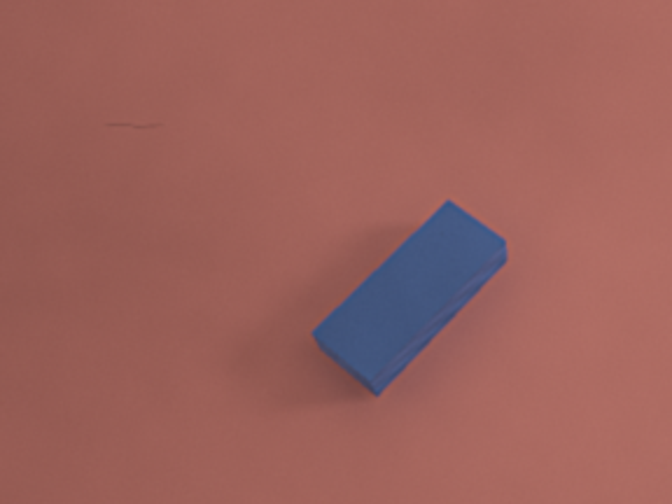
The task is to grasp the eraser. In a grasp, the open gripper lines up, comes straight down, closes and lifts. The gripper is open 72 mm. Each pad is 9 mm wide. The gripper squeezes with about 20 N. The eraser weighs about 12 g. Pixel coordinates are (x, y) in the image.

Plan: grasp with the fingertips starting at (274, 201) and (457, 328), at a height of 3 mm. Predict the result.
It's held firmly, and lifts cleanly.
